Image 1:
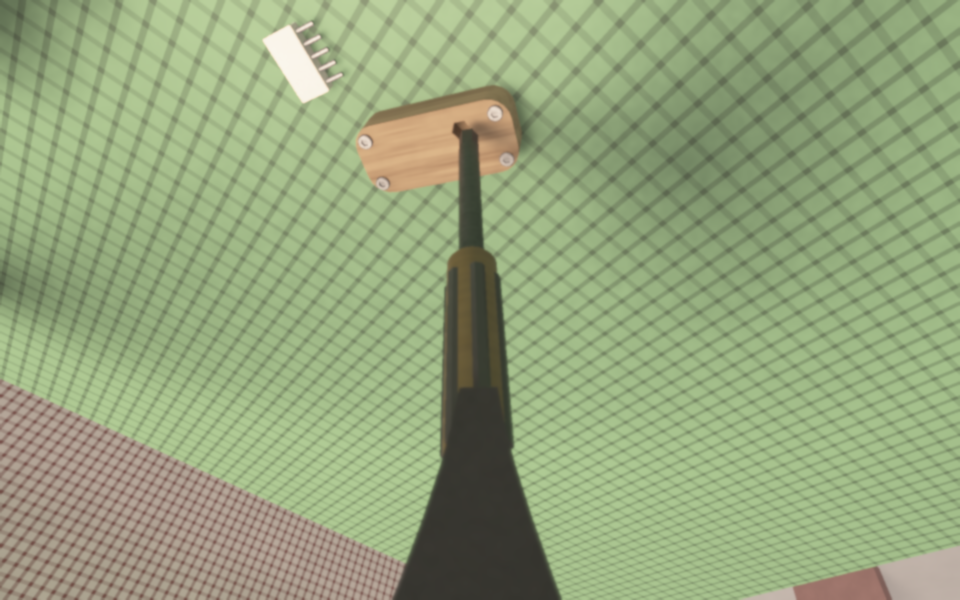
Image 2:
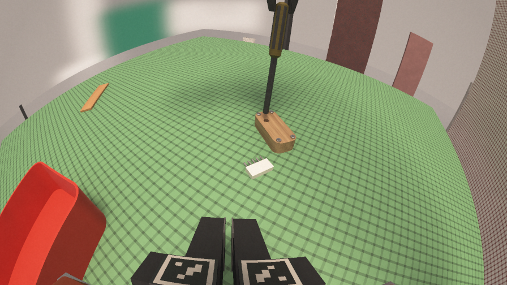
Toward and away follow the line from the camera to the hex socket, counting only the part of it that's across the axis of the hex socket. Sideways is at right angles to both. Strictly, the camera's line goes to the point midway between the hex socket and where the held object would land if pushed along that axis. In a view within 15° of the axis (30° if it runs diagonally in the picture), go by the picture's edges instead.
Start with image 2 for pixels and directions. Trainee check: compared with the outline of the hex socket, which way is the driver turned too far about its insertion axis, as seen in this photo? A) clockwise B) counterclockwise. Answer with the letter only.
A
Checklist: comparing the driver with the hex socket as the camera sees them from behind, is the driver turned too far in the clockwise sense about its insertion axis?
Yes
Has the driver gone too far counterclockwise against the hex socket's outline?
No
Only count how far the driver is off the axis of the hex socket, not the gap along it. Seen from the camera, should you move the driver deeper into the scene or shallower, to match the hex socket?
Shallower
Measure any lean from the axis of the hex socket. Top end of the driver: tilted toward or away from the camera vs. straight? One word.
away
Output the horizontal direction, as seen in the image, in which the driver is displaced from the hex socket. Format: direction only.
left
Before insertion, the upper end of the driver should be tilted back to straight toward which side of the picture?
Left
